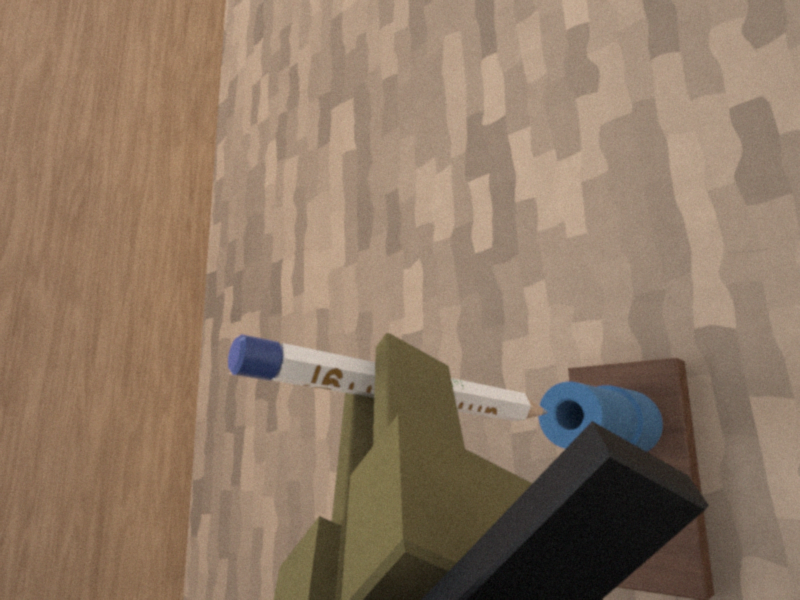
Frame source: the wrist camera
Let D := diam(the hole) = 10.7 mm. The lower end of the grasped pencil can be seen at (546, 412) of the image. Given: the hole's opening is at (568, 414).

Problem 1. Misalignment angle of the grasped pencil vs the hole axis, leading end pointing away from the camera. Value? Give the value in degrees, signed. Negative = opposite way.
-15.5
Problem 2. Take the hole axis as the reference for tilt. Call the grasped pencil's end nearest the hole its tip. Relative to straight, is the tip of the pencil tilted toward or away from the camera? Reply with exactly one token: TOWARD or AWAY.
TOWARD
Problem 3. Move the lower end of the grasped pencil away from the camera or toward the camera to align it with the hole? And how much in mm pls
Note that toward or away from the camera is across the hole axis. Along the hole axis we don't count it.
Away, 0.1 mm
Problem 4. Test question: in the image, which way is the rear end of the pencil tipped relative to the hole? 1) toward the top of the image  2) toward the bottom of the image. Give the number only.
1
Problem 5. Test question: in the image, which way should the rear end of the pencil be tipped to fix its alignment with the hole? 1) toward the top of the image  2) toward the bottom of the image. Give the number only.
2
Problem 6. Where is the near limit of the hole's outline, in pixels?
(583, 416)
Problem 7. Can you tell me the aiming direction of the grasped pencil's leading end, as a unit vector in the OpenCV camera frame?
[0.82, 0.23, 0.52]
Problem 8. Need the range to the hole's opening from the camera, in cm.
21.8 cm
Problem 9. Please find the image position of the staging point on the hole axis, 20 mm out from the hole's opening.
(543, 411)
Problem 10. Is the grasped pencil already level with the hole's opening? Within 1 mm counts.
No
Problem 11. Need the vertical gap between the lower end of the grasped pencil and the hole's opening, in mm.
18.1 mm
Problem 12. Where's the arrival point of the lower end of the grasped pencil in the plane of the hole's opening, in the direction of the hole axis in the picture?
(569, 415)
